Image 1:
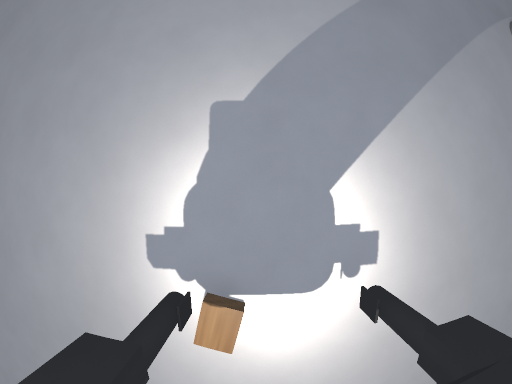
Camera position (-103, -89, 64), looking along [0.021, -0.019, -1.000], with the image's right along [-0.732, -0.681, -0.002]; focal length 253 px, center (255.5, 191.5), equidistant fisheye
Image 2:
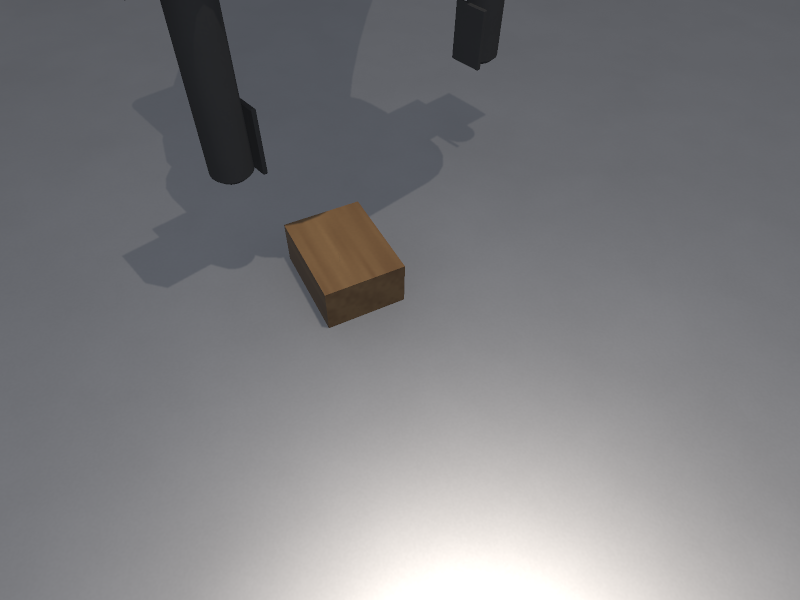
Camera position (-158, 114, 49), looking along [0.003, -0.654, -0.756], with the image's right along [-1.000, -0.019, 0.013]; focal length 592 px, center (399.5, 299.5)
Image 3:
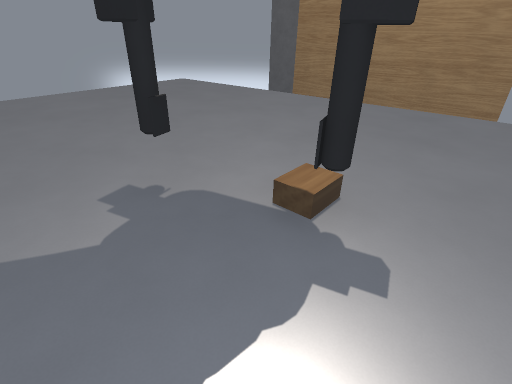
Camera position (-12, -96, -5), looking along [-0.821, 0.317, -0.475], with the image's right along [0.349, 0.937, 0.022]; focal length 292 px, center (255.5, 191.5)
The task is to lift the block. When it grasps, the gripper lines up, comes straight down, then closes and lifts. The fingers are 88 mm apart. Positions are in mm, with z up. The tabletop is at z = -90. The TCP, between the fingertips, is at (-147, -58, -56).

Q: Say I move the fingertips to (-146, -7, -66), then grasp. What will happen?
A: The fingers miss it, and close on air.

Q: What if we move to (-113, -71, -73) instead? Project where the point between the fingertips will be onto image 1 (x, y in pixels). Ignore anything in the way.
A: (246, 236)

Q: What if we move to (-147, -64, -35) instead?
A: (292, 313)

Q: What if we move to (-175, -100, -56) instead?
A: (370, 276)
